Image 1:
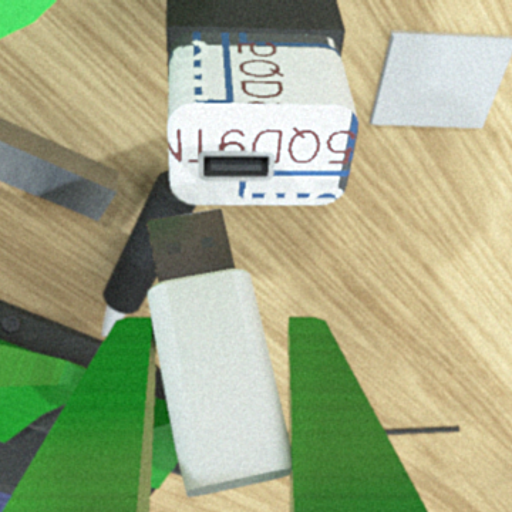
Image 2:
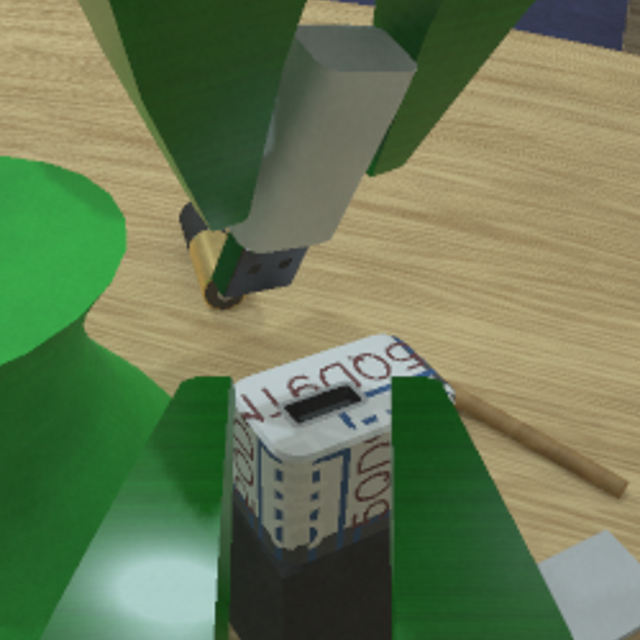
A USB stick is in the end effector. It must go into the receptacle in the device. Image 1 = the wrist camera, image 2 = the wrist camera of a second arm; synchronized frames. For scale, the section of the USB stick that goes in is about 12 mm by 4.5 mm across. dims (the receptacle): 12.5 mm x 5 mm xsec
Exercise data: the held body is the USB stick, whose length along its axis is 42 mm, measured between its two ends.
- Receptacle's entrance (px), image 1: [236, 166]
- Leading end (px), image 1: [185, 220]
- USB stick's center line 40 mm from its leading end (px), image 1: [236, 465]
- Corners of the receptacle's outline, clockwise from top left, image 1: [203, 155], [269, 155], [268, 177], [203, 176]
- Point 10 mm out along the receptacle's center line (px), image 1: [239, 201]
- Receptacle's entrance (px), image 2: [323, 403]
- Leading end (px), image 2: [251, 282]
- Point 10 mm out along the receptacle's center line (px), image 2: [325, 355]
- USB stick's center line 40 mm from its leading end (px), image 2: [349, 63]
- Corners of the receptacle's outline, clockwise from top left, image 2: [282, 406], [347, 383], [363, 400], [297, 424]
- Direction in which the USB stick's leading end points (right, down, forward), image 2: [-0.37, 0.58, 0.73]
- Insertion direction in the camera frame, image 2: [-0.06, 0.75, 0.65]
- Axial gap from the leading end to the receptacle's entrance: 22.7 mm
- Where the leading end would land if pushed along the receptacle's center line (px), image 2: [251, 398]
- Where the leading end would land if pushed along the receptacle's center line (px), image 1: [184, 135]
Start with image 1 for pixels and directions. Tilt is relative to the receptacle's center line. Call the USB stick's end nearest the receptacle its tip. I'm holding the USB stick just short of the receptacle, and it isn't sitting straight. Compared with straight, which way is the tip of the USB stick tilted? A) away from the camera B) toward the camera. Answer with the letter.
B
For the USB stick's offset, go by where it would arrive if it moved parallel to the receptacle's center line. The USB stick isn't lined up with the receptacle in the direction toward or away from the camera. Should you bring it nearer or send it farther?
Farther
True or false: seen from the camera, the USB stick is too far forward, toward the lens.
True
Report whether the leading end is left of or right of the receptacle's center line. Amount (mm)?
Left, 9.3 mm
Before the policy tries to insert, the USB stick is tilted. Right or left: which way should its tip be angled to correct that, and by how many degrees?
Right, 9.2 degrees
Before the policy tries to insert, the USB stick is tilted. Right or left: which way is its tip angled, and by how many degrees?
Left, 9.2 degrees
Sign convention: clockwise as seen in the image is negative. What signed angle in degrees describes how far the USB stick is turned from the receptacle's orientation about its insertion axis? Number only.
3.2
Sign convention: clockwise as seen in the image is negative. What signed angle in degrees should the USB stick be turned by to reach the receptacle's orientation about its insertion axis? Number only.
-3.2
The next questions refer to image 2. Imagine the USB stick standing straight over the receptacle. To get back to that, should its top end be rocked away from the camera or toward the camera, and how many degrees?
Away from the camera, 11.1 degrees.
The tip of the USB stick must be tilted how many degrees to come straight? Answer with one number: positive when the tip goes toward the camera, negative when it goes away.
+11.1°
